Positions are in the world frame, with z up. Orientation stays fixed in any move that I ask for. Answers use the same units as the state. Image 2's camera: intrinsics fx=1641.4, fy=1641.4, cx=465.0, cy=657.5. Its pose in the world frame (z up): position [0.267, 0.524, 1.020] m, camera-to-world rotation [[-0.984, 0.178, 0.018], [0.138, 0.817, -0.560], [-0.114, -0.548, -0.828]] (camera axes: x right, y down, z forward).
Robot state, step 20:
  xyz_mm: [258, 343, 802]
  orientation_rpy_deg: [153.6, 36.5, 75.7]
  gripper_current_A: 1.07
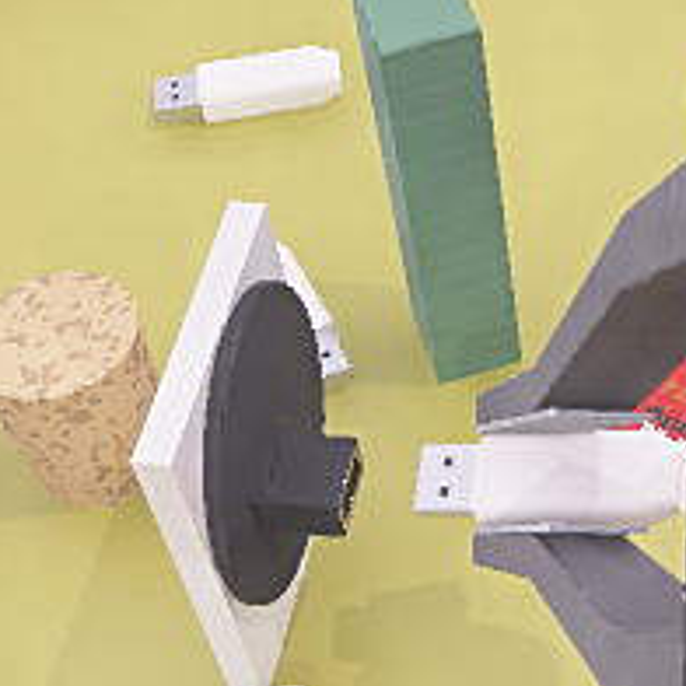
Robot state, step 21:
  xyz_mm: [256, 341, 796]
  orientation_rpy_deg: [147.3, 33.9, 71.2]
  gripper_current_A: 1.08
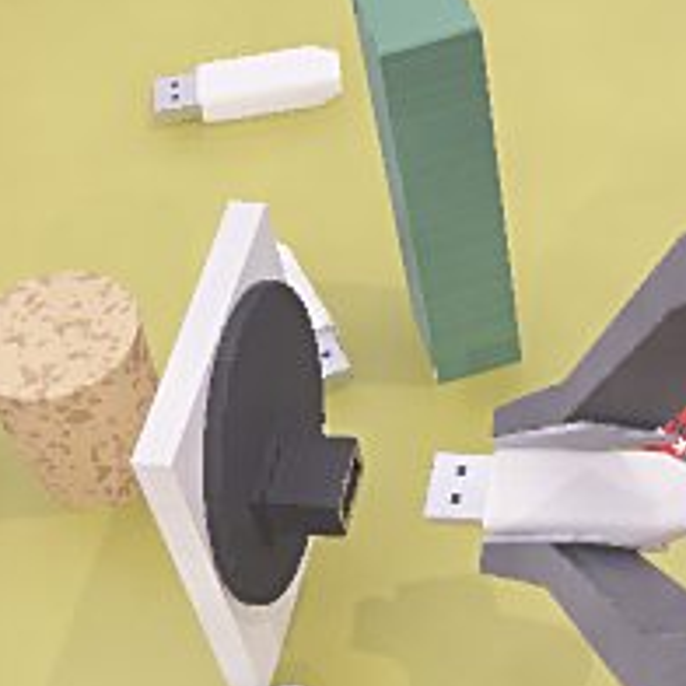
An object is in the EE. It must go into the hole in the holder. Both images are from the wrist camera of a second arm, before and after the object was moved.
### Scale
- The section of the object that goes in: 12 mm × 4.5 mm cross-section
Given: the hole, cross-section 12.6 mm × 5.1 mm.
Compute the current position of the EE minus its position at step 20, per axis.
[-2, -2, -6]
